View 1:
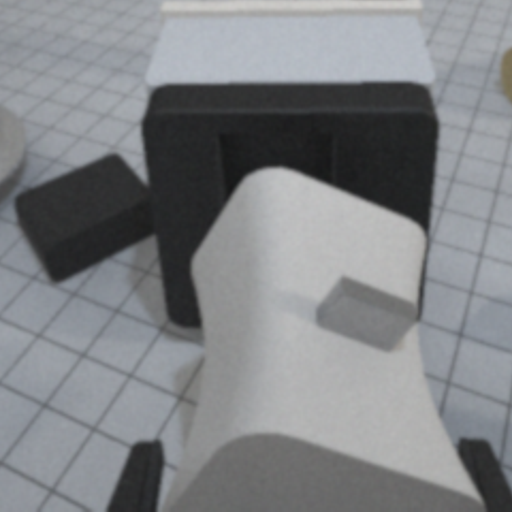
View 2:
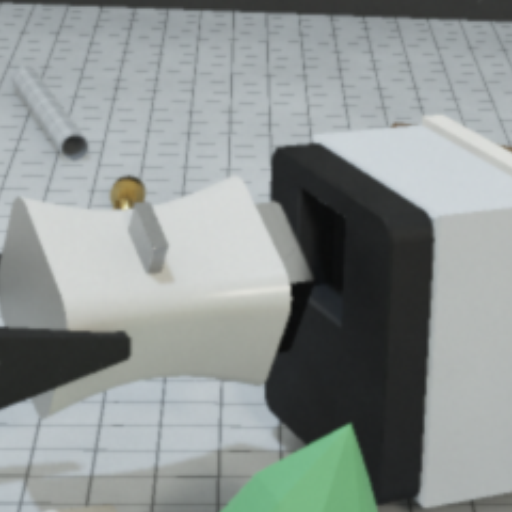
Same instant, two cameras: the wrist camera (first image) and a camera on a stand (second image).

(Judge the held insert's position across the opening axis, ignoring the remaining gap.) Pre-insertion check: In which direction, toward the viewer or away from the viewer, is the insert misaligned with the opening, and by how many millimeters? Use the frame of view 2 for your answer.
Toward the viewer, 5.5 mm

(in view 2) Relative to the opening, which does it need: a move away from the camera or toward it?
away

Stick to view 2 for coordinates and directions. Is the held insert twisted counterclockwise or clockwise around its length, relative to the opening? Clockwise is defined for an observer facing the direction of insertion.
clockwise

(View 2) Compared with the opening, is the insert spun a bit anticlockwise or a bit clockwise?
clockwise

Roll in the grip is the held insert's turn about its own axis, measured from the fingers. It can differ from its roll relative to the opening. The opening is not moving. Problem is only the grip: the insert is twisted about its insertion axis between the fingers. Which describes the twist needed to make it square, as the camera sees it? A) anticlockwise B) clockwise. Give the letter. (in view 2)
A

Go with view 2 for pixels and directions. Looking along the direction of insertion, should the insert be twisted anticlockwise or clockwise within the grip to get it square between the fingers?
anticlockwise

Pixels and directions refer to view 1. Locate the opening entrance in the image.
(276, 180)

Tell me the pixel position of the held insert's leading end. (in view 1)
(306, 221)

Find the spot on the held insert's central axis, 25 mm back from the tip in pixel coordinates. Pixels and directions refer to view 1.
(308, 321)

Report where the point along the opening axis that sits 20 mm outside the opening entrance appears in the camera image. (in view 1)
(274, 247)

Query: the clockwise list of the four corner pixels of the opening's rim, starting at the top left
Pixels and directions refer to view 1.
(218, 136), (332, 135), (331, 221), (225, 221)

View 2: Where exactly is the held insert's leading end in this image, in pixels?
(285, 276)

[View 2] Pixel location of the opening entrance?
(319, 255)

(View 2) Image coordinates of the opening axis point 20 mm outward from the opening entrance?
(239, 264)

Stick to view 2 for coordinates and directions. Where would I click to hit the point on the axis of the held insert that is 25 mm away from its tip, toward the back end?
(182, 289)

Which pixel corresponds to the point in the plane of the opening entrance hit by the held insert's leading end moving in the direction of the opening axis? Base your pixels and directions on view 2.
(330, 270)

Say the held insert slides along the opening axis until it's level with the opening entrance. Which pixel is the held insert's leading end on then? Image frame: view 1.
(305, 185)

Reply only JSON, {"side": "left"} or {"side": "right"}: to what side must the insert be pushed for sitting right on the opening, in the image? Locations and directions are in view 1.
{"side": "left"}

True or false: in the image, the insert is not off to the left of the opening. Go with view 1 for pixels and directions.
True
